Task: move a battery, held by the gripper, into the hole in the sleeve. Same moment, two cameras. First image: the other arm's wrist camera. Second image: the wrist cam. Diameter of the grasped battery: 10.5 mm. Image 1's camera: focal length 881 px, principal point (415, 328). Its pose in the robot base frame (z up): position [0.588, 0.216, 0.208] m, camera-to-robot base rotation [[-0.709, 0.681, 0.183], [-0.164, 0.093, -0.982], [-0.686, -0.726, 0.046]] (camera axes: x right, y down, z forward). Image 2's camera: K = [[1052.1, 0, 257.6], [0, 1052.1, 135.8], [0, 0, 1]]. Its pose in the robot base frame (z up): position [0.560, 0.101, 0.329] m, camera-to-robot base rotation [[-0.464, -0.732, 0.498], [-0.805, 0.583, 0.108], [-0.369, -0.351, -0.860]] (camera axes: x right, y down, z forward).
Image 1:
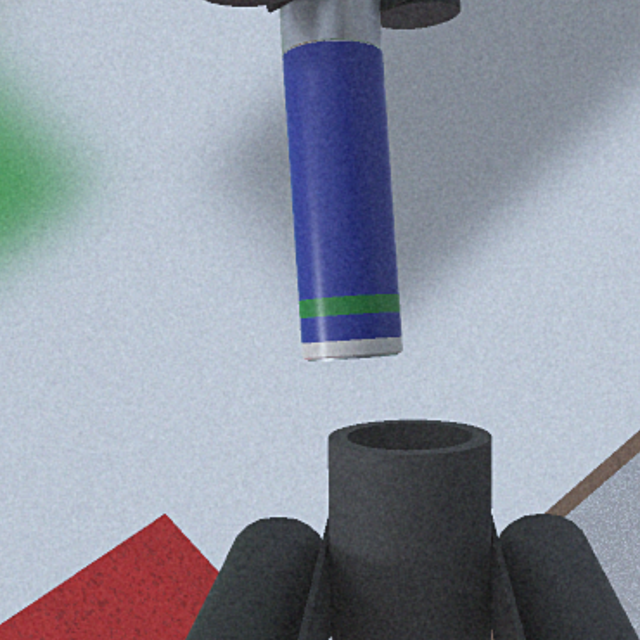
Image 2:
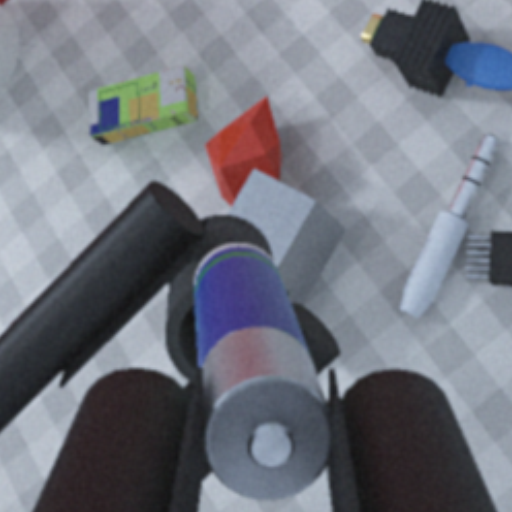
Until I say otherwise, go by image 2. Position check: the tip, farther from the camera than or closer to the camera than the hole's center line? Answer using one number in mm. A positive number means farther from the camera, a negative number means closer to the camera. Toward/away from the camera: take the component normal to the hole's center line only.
-9.7
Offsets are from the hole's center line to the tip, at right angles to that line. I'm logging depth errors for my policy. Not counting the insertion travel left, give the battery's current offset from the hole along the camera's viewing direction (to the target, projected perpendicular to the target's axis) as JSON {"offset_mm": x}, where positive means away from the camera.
{"offset_mm": -9.7}
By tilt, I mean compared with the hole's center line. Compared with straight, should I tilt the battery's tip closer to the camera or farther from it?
Closer to the camera.
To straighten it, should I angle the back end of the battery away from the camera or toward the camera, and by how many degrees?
Away from the camera, 6 degrees
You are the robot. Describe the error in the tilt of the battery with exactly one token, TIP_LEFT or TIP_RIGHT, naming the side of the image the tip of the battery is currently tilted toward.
TIP_LEFT
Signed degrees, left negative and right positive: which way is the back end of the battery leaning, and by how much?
+2°
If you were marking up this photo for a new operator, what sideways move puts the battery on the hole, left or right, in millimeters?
Left, 1.9 mm
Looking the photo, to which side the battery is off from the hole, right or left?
Right
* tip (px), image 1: (353, 357)
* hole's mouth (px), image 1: (409, 435)
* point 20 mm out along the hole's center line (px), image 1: (408, 225)
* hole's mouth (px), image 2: (225, 336)
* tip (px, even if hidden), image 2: (237, 284)
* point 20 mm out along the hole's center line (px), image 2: (230, 415)
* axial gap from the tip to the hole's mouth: 6.5 mm
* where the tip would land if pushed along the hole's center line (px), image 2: (235, 264)
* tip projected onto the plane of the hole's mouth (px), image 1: (354, 419)
